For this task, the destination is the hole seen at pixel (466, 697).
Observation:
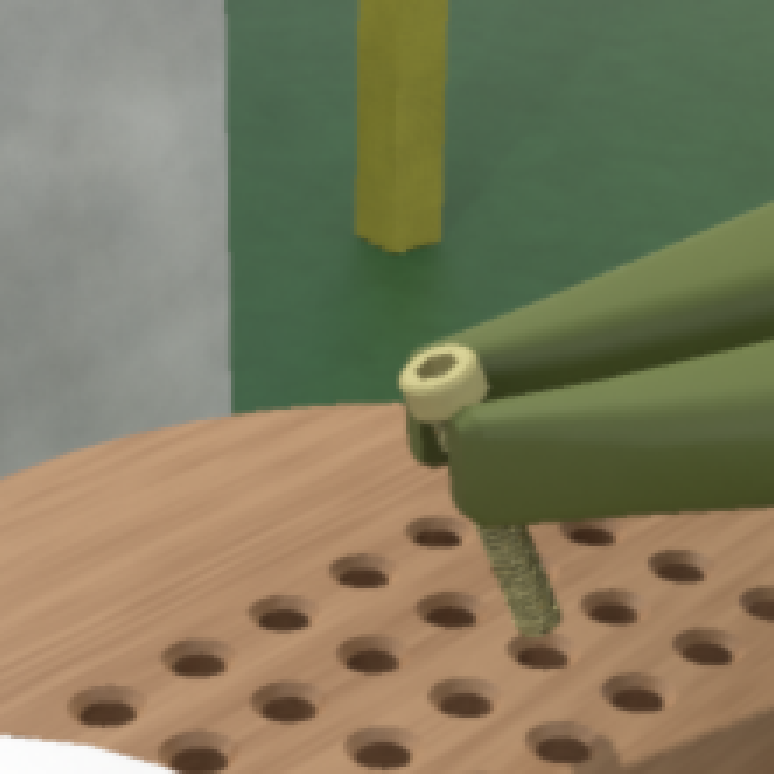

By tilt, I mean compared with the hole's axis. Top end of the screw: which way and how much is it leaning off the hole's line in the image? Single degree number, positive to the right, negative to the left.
-20°

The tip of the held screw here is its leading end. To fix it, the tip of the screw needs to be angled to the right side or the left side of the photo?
It needs to be angled to the left side.

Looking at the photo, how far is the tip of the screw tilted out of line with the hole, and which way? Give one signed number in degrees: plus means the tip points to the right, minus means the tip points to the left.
20°

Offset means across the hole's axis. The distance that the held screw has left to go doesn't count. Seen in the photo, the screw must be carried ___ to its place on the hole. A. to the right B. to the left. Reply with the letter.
B

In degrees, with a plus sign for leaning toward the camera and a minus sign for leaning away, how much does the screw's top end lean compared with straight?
+8°

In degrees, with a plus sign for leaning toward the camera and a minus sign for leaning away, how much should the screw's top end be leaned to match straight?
-8°

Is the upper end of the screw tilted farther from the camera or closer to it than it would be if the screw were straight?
closer
